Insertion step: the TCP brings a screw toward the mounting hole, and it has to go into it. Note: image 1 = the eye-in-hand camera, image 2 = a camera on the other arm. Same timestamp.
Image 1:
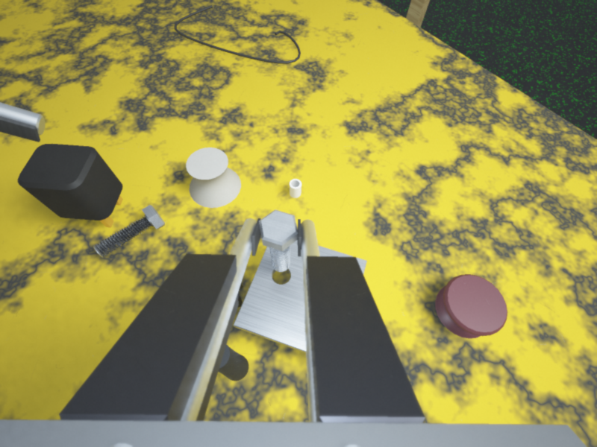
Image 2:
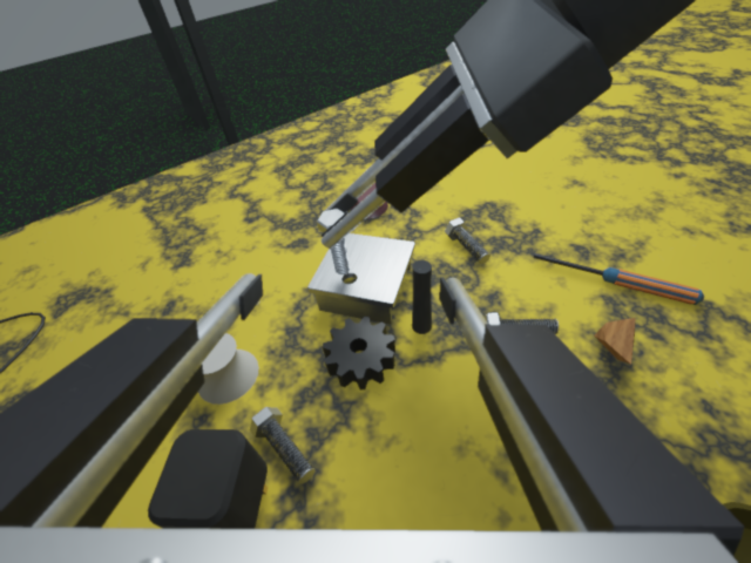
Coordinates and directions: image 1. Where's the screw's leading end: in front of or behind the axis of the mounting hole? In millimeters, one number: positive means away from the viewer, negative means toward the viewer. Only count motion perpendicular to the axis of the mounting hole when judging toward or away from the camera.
4
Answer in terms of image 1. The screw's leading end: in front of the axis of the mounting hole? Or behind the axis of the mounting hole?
Behind
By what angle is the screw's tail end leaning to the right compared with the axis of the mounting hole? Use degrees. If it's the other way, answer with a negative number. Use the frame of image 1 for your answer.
0
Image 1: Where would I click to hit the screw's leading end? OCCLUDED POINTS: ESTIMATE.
[280, 263]
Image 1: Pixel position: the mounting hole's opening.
[281, 275]
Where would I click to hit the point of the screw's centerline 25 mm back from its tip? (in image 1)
[279, 247]
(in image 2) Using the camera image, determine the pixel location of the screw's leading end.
[342, 269]
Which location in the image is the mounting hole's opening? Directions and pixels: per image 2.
[349, 278]
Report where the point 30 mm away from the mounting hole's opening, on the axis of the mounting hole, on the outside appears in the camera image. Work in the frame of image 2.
[344, 250]
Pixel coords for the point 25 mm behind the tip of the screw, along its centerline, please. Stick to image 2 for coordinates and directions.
[337, 245]
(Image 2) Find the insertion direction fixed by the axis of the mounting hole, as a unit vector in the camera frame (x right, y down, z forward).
[0.08, 0.68, 0.73]
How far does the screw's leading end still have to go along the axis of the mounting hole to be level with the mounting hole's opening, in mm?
10 mm
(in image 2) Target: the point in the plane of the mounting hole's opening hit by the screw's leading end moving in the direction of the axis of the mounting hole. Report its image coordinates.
[344, 278]
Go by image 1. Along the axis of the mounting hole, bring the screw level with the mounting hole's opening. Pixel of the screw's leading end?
[281, 269]
